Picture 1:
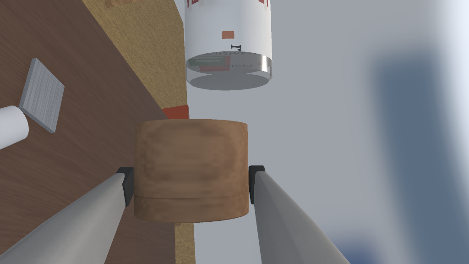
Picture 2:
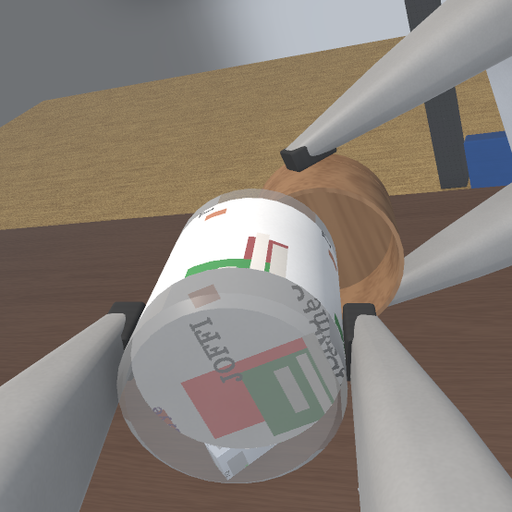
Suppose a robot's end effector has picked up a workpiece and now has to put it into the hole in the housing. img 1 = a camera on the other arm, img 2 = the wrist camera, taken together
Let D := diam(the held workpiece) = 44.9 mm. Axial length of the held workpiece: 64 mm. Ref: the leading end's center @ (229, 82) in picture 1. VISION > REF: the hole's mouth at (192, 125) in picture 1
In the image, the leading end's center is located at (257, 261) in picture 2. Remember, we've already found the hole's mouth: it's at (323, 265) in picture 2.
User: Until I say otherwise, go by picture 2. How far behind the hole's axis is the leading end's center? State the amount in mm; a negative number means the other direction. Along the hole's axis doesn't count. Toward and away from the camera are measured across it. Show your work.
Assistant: Picture 2: leading end at (257, 261), hole at (323, 265)
Picture 1: leading end at (229, 82), hole at (192, 125)
Let g be the gap along the axis, d the offset away from picture 2's camera, and s the offset to the right in picture 2
s ≈ -19.7 mm
In picture 2 it looks -0.5 mm out along the axis: 0.42 g + 0.9 d + 0.1 s = -0.5
In picture 1 it looks 22.4 mm out along the axis: 0.99 g - 0.06 d + 0.09 s = 22.4
Solving: g = 23.8 mm, d = -9.5 mm
Answer: -9.5
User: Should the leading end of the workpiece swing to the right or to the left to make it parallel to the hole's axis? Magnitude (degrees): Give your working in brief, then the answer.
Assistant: Leading end at (257, 261)
50 mm back along its center line: (239, 360)
If it were straight, that would be at (233, 359)
The difference has a component of 6.0 px to the right
At about 4.73 px/mm, that's 6.0 / 4.73 = 1.3 mm
Its rear end leans asin(1.3 / 50) = 1° that way, so its leading end points to the left
Answer: Right, 1°
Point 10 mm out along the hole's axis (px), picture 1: (192, 105)
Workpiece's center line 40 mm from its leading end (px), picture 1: (227, 7)
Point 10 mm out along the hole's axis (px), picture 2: (322, 278)
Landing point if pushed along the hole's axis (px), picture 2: (264, 230)
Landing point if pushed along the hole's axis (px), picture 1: (229, 128)
